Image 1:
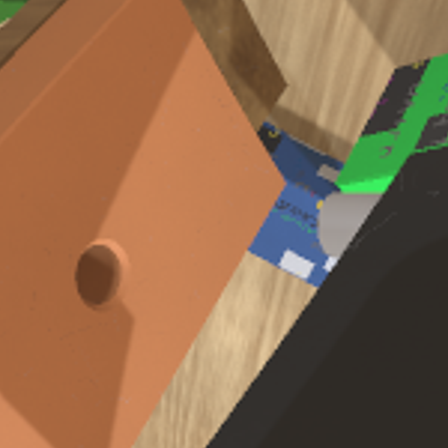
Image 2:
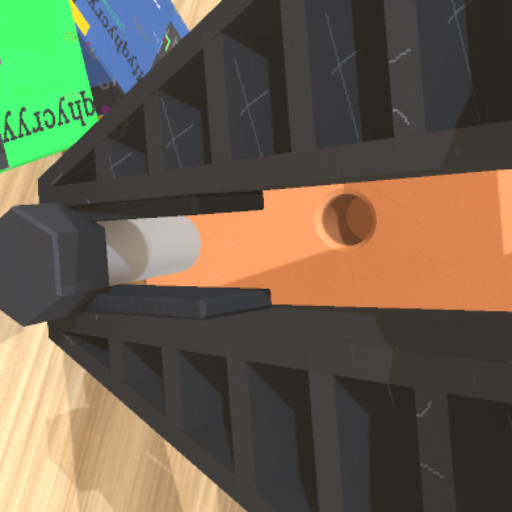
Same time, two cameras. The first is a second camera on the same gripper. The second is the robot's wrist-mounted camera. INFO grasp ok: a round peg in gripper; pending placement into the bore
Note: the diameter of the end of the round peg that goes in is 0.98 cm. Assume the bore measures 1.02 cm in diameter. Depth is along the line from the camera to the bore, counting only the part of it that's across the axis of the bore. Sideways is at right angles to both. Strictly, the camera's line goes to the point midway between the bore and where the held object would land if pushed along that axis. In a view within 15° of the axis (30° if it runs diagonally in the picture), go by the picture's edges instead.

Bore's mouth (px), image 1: (103, 275)
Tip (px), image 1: (336, 225)
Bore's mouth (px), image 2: (344, 220)
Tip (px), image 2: (175, 243)
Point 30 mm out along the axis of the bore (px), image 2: (278, 228)
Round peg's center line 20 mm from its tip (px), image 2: (105, 253)
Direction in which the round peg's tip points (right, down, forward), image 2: [0.60, -0.04, 0.80]
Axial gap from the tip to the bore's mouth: 38.9 mm
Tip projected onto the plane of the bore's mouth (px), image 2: (274, 230)
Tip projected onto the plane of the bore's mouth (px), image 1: (145, 209)
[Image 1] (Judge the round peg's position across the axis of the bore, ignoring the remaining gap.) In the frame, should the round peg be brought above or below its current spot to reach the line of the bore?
Below
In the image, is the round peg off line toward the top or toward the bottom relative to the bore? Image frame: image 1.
Toward the top
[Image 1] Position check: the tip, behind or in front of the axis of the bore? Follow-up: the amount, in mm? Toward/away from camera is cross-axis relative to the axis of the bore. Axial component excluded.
8.3 mm behind
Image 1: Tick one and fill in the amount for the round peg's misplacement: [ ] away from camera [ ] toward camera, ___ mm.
Away from camera, 8.3 mm
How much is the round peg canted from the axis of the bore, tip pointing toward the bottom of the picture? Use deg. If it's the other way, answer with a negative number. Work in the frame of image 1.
0
